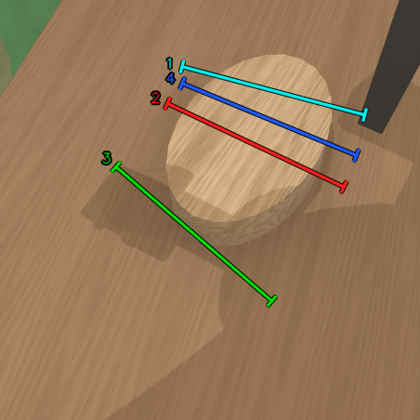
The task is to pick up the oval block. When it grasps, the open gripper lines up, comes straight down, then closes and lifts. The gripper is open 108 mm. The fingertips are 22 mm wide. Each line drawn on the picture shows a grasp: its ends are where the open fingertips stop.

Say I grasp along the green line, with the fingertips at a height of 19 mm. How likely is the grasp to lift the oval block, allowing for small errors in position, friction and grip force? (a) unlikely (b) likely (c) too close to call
a
